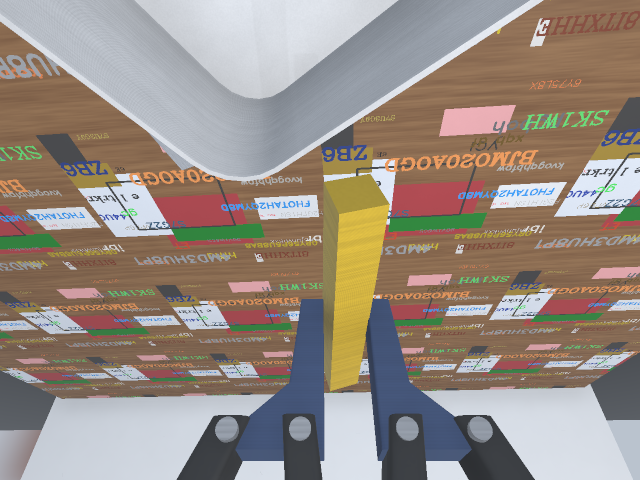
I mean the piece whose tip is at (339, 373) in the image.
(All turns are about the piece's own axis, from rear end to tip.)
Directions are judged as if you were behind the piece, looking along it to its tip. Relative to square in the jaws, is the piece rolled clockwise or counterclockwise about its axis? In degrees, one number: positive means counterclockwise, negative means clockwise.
16.0
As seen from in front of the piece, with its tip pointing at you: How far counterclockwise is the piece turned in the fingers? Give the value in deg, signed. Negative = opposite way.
-16.0
